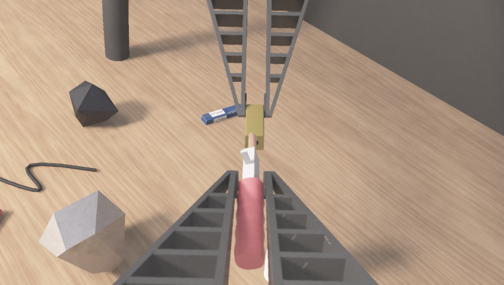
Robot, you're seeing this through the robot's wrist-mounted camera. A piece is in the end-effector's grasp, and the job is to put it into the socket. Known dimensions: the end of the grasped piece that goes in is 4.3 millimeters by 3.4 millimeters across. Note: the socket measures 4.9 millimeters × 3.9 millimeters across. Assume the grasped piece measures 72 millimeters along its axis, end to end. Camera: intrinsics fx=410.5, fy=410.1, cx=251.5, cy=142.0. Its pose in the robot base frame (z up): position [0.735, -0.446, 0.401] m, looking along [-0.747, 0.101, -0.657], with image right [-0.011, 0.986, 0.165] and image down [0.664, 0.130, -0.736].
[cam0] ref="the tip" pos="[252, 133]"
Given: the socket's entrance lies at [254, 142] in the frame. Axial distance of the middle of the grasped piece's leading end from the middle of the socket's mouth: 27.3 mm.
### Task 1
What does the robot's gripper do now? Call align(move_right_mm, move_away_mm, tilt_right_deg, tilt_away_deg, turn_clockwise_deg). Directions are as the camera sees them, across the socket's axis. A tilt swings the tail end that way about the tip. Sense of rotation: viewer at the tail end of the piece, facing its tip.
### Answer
align(1.4, 31.9, 0, 0, 17)
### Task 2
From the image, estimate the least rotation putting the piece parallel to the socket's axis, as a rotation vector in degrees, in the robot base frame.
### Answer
[0, 0, 0]
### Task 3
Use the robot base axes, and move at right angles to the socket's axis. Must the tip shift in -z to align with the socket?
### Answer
Yes
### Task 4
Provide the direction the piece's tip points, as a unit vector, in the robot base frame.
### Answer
[-1.00, 0.00, 0.02]
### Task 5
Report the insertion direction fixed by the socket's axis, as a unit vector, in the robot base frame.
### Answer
[-1.00, 0.00, 0.02]
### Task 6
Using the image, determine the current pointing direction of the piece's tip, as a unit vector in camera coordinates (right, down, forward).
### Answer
[0.01, -0.68, 0.73]
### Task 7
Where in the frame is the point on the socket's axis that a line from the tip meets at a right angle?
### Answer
[253, 176]
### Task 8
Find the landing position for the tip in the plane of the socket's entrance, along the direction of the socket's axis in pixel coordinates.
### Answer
[252, 100]
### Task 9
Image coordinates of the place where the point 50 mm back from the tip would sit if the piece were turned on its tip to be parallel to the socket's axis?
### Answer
[250, 214]
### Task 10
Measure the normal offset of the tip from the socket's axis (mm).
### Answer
32.0 mm
